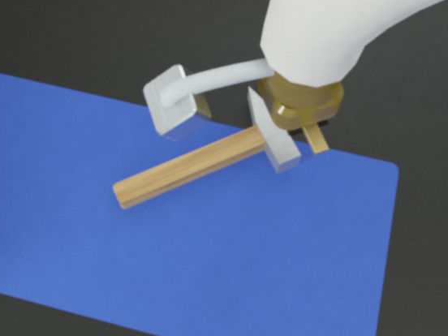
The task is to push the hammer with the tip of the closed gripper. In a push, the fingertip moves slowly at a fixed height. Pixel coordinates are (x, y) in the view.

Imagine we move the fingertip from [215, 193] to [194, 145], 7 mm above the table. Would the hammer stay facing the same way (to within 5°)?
No
